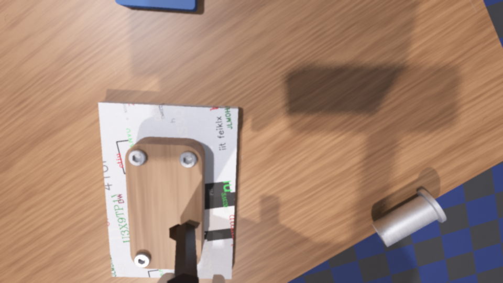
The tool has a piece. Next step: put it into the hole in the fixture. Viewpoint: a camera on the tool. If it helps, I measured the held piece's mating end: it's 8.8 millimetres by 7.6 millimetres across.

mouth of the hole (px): [178, 233]
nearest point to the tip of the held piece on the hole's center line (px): [177, 236]
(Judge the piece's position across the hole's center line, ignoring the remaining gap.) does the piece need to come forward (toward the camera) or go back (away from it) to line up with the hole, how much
back, 3.9 mm
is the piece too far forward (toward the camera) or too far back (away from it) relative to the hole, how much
too far forward, 3.9 mm
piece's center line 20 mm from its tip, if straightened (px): [176, 260]
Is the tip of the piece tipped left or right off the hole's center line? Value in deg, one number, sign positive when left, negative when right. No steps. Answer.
9
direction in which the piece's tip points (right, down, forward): [-0.20, -0.27, 0.94]
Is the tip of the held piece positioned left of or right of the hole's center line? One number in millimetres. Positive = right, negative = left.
2.7
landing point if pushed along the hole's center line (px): [187, 227]
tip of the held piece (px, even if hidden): [186, 230]
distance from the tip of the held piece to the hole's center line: 4.7 mm
